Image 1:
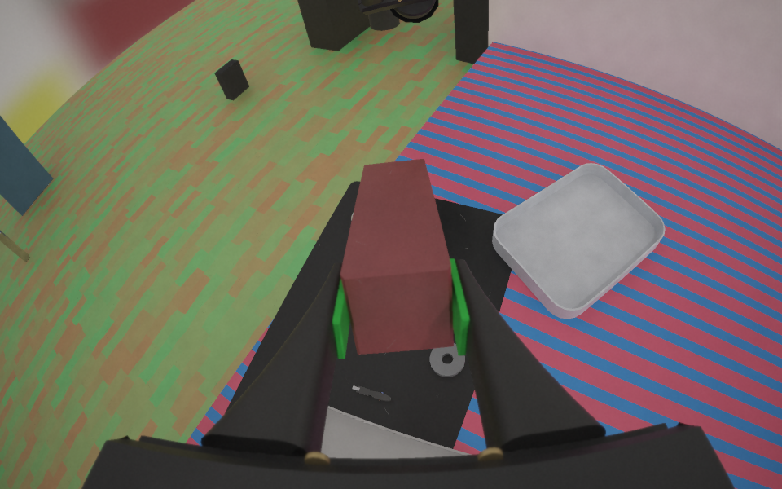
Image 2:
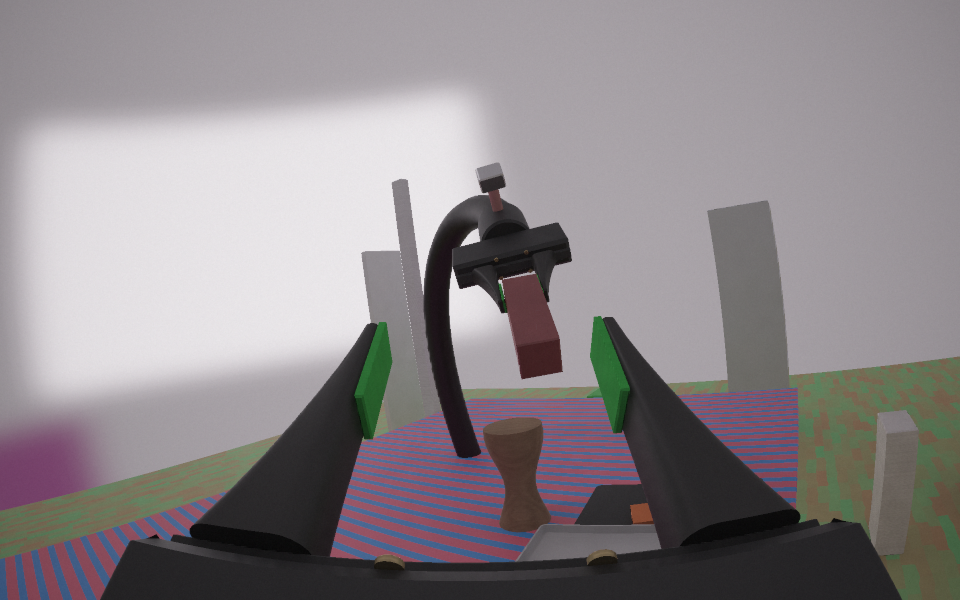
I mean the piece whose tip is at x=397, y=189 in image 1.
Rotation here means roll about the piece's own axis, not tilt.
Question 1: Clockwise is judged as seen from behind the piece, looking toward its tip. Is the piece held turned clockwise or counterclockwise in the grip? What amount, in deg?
counterclockwise, 4 deg
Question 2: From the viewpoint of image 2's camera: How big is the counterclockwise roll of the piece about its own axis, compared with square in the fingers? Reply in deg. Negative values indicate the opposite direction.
-4
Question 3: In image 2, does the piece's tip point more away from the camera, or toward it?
toward
